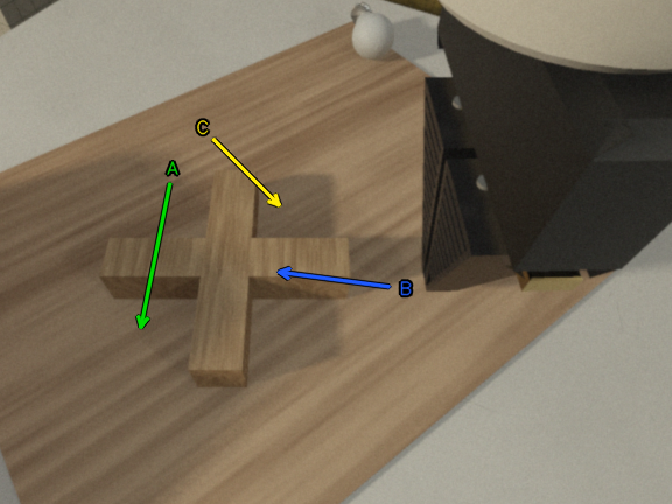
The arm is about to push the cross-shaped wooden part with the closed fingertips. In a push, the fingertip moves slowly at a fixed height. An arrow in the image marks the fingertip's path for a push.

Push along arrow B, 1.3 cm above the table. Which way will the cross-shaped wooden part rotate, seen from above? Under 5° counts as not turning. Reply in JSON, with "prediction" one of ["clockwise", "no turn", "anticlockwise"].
{"prediction": "no turn"}
